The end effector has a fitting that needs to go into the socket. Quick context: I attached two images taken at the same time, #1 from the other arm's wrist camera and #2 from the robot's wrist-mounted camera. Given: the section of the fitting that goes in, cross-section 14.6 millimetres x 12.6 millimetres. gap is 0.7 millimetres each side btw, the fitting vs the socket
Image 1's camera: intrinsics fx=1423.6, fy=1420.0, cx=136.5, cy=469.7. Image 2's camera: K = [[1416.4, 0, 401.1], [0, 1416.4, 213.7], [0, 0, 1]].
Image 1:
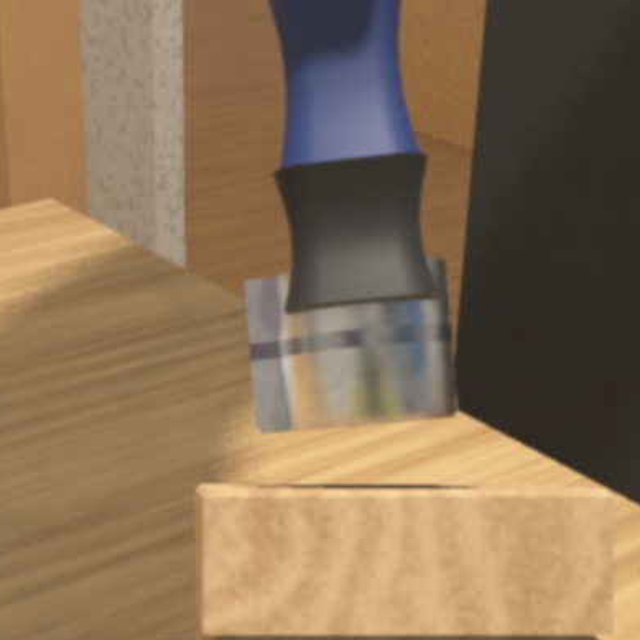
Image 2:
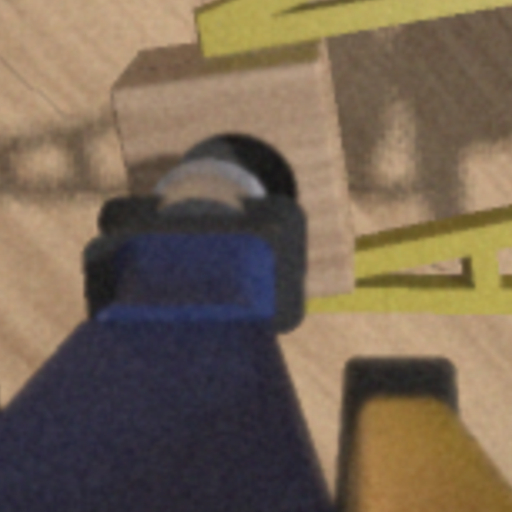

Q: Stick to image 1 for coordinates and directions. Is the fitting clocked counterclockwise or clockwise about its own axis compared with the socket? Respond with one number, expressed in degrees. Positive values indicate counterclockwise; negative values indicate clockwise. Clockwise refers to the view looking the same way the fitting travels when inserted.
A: -8
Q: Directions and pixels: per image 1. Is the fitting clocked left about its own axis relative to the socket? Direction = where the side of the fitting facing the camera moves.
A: yes
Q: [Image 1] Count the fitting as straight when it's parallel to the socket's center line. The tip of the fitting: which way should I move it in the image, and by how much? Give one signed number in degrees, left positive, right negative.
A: 5°
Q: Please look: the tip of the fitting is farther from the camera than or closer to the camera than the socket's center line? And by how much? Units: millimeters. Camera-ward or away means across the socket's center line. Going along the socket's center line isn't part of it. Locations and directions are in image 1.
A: farther, 2 mm
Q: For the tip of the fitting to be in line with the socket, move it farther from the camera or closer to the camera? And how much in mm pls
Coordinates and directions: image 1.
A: closer, 2 mm
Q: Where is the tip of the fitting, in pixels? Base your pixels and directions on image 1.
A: [371, 424]
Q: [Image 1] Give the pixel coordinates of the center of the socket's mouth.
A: [381, 486]
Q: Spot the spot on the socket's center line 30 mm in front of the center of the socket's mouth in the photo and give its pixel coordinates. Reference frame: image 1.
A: [381, 70]
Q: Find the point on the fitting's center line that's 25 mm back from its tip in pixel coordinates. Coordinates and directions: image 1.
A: [342, 85]
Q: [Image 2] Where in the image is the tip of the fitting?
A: [210, 213]
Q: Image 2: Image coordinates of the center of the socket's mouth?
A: [234, 194]
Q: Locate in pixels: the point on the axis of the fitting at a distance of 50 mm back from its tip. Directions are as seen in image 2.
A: [155, 473]
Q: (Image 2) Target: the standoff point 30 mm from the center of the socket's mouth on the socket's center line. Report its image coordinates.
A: [206, 292]
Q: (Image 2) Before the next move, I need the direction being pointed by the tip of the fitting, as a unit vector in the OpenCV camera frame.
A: [-0.05, -0.37, 0.93]
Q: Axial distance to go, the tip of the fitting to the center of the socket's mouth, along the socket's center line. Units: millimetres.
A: 5 mm
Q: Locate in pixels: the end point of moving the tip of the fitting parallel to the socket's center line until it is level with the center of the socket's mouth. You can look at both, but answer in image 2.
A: [214, 201]
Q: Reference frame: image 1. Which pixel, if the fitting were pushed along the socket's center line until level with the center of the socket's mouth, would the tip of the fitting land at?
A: [371, 486]
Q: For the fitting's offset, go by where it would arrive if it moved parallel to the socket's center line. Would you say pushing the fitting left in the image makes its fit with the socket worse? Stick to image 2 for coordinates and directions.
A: Yes
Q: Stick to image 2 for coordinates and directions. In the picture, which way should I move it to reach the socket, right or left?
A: right
